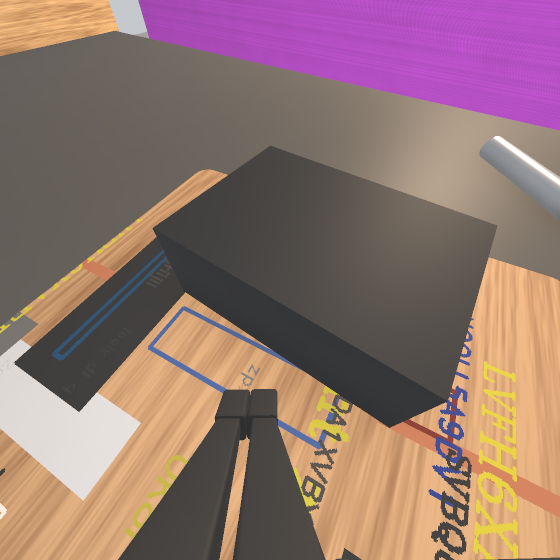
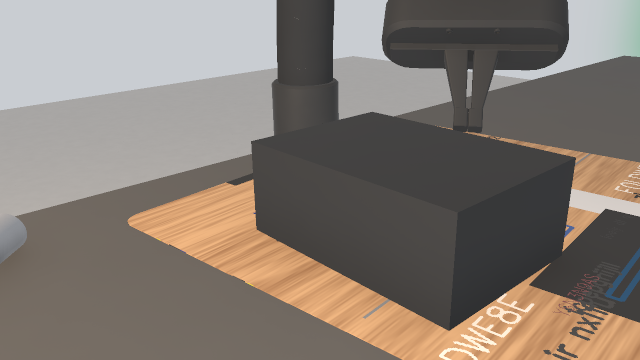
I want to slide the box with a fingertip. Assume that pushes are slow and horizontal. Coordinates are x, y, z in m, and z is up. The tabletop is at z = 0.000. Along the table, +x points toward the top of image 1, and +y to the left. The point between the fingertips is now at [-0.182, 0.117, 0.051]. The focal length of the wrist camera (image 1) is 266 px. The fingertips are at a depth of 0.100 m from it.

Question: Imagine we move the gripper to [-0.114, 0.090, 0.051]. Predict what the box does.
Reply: It slides along with almost no turn.

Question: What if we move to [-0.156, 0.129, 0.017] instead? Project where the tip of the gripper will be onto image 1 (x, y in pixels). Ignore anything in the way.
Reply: [237, 364]

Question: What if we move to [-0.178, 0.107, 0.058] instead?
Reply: [279, 384]

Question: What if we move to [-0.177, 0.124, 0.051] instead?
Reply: [234, 386]

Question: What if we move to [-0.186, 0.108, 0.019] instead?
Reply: [277, 426]
